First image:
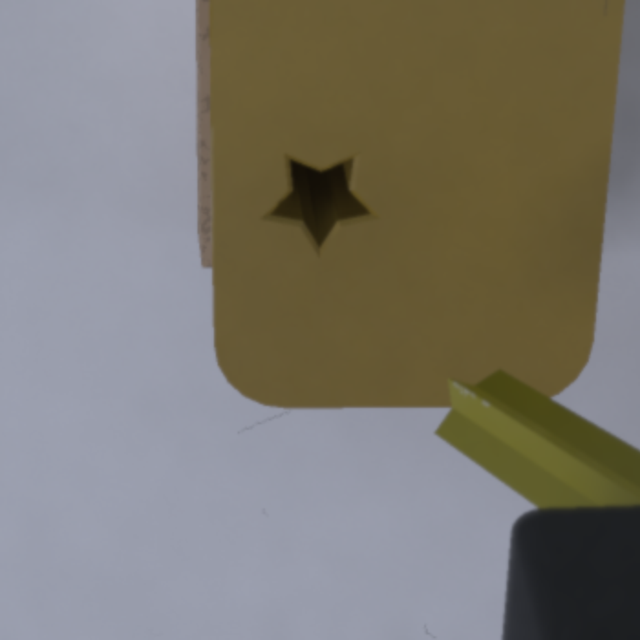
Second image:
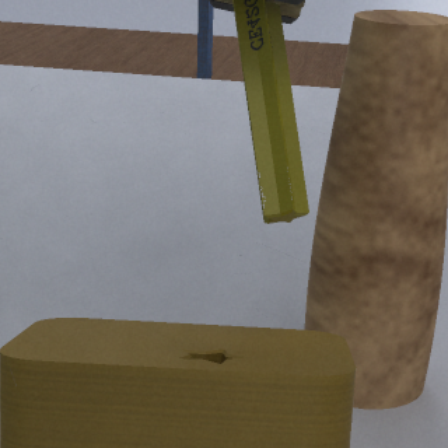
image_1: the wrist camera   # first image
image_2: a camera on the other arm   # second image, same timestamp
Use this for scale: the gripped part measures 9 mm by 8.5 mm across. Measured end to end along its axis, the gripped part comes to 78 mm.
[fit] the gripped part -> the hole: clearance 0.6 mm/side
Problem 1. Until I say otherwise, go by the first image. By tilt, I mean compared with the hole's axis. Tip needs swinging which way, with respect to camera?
Toward the camera.

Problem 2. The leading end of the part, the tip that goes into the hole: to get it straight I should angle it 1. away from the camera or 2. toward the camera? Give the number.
2

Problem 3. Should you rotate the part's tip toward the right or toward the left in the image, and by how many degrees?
Toward the right, 20°

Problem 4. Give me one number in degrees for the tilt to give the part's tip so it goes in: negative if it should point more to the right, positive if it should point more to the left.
-20°

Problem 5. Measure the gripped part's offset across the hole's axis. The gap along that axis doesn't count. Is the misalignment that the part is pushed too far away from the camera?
Yes

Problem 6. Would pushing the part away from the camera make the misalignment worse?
Yes

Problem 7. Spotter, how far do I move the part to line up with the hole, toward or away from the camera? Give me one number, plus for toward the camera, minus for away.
+15 mm

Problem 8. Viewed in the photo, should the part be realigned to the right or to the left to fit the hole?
Left

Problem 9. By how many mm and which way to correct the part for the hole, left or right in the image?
10 mm left
